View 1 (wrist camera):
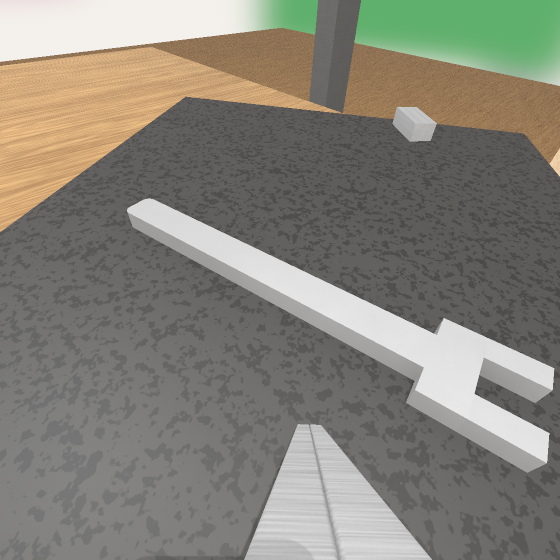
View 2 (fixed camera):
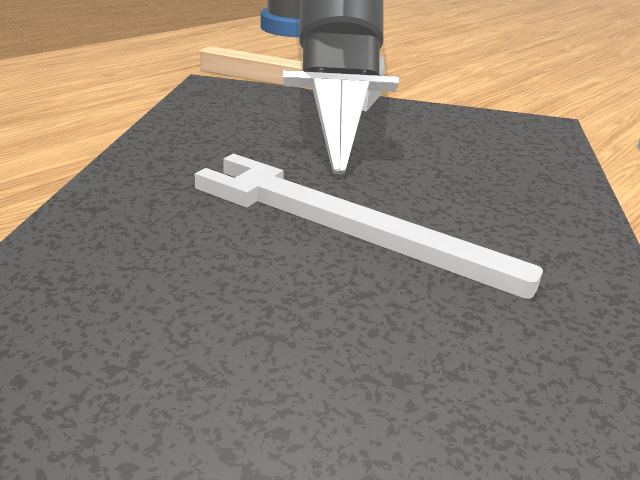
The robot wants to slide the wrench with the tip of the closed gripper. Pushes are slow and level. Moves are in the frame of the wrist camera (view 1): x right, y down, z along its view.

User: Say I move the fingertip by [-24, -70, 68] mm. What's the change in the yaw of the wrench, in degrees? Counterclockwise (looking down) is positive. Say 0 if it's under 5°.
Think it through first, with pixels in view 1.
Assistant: The push goes from [308, 434] to [257, 261].
In view 1, it goes mostly up.
The center of mass is at [305, 296].
The push's line passes left of the center of mass.
Pushing up, left of the center of mass, turns it clockwise.
Answer: -10
